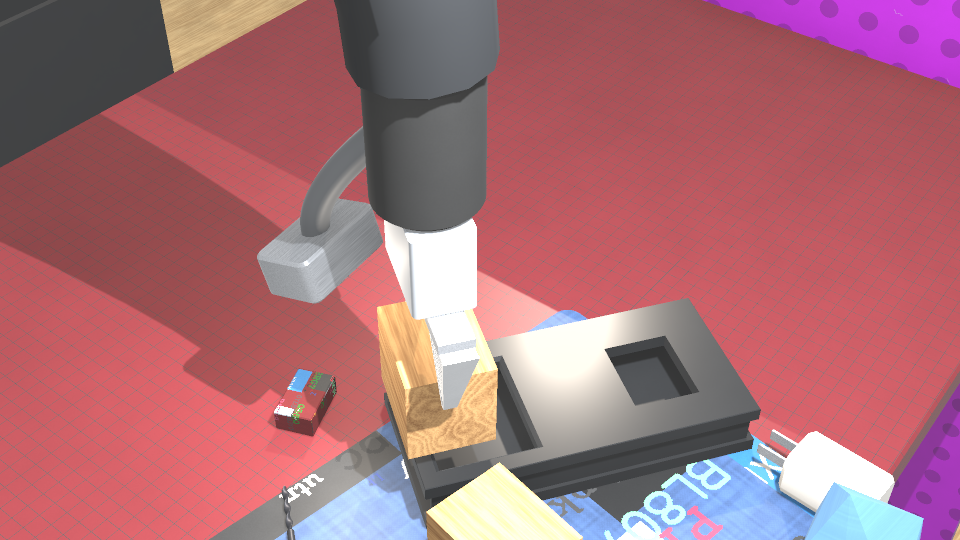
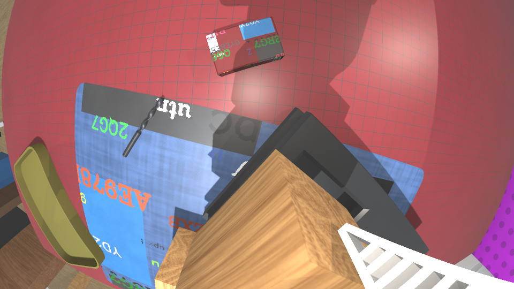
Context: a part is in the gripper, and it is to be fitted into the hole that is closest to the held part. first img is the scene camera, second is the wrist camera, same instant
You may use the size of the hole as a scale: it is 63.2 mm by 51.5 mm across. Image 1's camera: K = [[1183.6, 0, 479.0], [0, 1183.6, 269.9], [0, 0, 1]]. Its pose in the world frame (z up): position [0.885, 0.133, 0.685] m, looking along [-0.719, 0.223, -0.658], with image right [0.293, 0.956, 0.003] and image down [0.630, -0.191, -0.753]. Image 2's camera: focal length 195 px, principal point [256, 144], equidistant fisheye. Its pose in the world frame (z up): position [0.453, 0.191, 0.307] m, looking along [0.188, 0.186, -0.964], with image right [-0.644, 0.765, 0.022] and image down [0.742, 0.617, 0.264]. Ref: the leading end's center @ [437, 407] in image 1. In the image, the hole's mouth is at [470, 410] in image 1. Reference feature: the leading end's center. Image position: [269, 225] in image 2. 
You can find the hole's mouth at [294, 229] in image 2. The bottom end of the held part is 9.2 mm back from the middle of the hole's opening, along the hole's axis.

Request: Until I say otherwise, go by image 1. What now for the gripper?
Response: Move the part 17 mm right and 6 mm to the far side. Then slide it straight in.
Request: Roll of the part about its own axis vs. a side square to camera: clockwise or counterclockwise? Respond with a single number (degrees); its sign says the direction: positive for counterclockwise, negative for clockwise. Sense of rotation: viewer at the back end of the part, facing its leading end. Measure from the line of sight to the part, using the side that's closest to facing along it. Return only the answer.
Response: 14.3
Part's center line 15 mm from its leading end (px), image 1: [436, 387]
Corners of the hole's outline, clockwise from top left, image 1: [407, 378], [499, 358], [538, 444], [439, 468]
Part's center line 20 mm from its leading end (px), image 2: [272, 259]
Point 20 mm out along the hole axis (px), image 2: [302, 257]
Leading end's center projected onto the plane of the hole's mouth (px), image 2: [268, 213]
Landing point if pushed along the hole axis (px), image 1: [437, 419]
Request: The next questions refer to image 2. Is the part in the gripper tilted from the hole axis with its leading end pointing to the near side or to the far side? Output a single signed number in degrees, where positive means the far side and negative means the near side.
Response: -0.8
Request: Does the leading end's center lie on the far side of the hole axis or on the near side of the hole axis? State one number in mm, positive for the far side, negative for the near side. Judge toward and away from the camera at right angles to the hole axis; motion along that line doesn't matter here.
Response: -14
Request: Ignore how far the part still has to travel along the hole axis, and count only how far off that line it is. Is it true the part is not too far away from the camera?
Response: Yes
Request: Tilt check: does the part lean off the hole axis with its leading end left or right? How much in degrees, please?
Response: 1.1° right
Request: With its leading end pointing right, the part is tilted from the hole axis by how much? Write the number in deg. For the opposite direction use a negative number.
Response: 1.1
